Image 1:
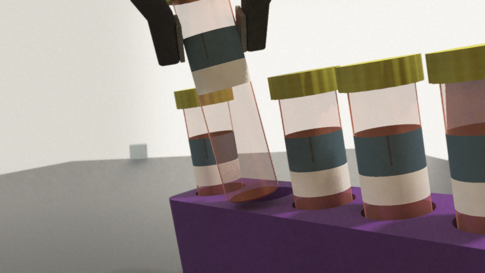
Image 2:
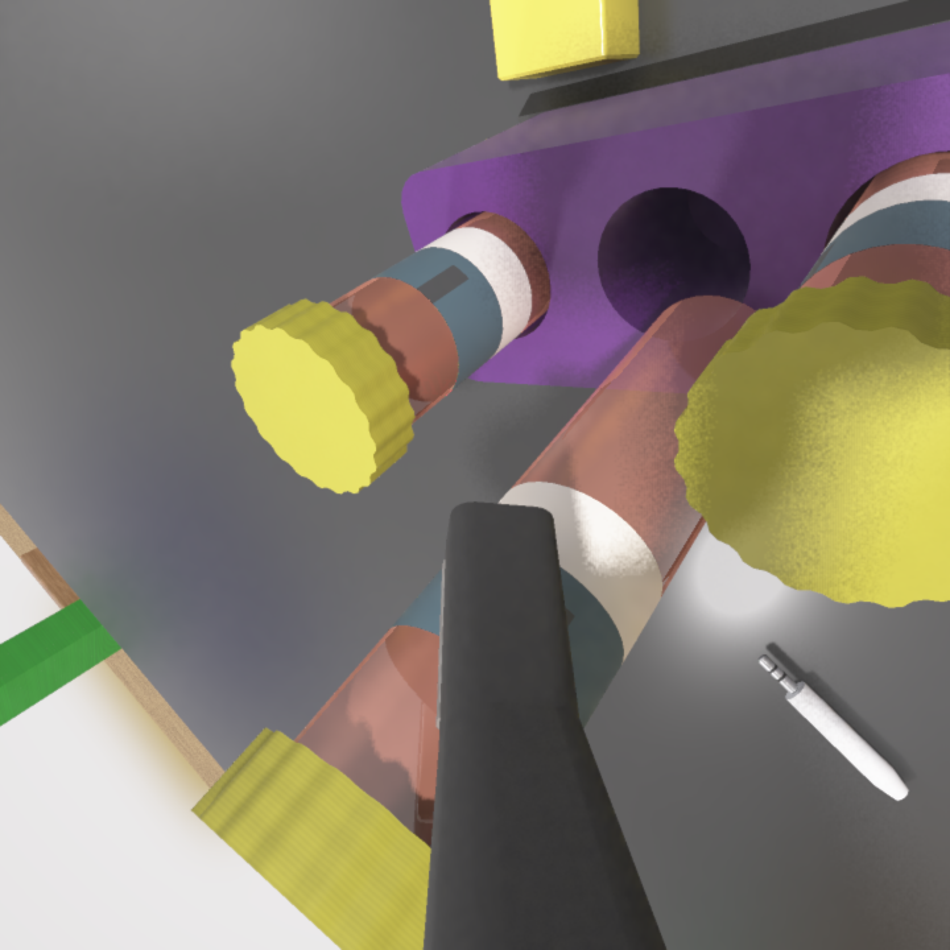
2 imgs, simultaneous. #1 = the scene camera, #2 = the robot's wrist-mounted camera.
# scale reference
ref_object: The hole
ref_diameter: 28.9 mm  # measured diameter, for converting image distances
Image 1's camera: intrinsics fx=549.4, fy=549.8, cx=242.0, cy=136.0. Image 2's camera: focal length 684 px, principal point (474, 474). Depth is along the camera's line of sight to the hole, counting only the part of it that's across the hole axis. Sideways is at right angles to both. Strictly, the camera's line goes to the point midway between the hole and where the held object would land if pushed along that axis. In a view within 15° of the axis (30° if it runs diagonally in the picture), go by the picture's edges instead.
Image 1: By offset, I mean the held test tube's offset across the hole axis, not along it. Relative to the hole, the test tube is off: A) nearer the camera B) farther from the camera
A
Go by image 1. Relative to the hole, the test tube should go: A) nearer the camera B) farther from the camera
B
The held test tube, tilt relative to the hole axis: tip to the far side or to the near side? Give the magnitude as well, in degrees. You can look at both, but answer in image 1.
1° to the far side
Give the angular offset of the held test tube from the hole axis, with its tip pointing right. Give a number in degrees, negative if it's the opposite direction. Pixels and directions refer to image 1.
5
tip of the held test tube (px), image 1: (253, 194)
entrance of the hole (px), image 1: (266, 194)
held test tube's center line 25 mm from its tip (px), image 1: (239, 144)
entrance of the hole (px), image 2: (669, 269)
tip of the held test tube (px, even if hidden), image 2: (717, 357)
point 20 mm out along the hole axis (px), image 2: (622, 314)
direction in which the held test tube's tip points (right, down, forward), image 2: [0.57, -0.62, 0.54]
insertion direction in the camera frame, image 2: [0.56, -0.56, 0.61]
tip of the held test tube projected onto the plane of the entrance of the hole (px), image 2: (725, 345)
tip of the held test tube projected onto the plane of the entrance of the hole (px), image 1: (254, 204)
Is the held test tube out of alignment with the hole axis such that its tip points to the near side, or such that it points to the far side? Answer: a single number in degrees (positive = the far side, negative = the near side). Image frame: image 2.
-5
